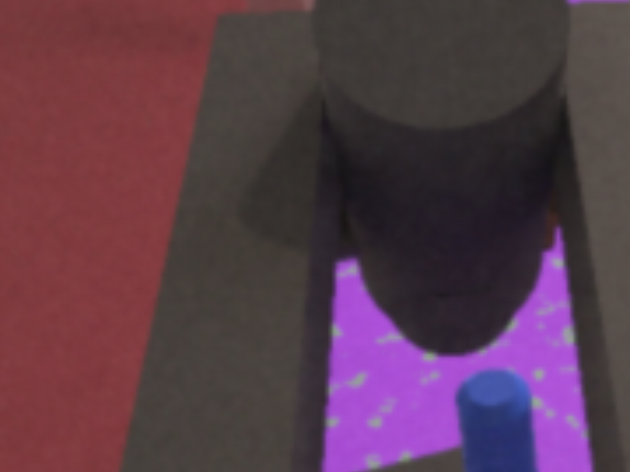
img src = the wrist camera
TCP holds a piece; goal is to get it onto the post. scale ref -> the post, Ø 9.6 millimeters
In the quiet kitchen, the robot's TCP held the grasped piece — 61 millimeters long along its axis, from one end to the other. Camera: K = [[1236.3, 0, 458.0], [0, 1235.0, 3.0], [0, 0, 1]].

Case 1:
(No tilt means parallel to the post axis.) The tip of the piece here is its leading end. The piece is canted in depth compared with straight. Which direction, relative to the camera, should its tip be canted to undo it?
Toward the camera
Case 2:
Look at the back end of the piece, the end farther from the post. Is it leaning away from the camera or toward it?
Toward it
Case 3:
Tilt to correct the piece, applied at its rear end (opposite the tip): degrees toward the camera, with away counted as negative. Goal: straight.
-28°
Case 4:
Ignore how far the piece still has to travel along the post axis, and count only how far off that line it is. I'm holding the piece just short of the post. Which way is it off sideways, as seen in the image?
Left.
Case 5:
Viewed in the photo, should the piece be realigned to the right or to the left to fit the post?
Right
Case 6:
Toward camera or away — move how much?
4.4 mm toward the camera.
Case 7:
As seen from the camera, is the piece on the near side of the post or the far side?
far
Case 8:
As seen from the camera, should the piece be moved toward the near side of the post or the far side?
near
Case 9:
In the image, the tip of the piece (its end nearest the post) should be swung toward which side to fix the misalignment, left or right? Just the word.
right
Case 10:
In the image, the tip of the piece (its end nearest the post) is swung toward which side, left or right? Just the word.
left
